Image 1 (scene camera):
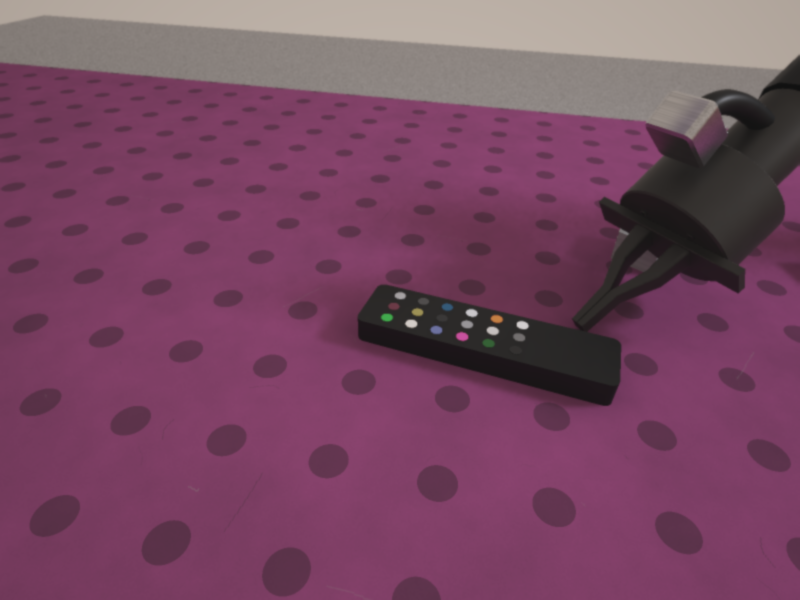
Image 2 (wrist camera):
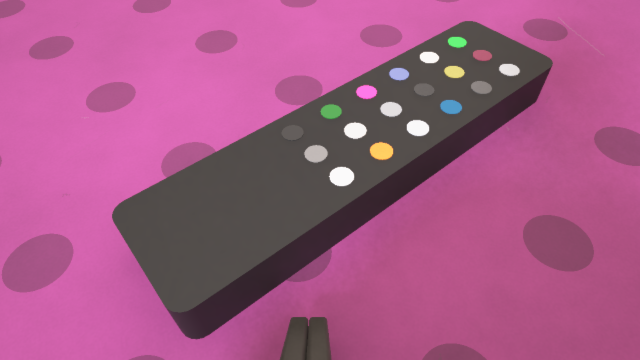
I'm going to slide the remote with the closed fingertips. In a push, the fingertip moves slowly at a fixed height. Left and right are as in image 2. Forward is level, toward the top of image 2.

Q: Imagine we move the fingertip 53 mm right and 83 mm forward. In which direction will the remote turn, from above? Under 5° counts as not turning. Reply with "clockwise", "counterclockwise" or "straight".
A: counterclockwise
